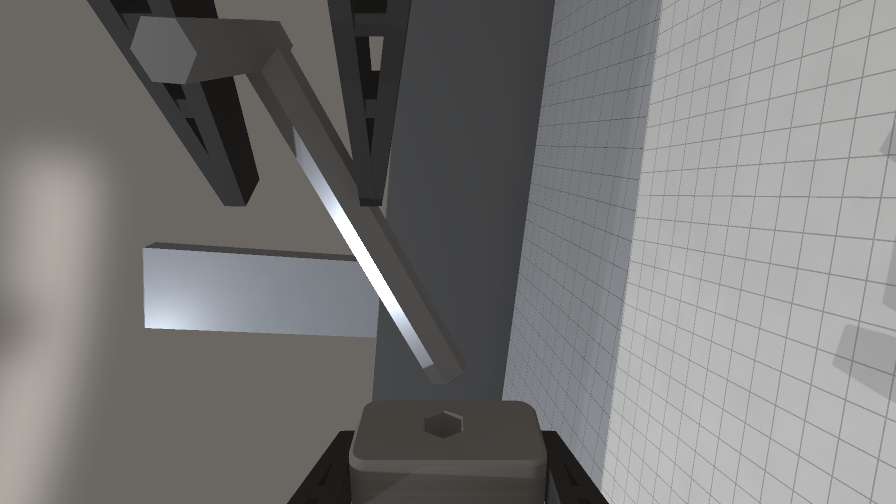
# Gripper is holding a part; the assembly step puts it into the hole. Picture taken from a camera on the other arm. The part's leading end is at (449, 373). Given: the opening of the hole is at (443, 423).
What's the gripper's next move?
Tilt the part's tail end 26.4° right and 3.0° to the far side, pivoting on its tip. Roll it 8.0° counterclockwise, as seen from its tail end. Shift the part 1.6 mm left and 4.0 mm to the near side. Then push it straight in.

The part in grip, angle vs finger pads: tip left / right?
Right
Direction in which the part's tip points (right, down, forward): [0.44, 0.84, 0.32]
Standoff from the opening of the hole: 11.4 mm
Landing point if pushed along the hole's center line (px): (449, 413)
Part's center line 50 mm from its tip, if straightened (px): (450, 169)
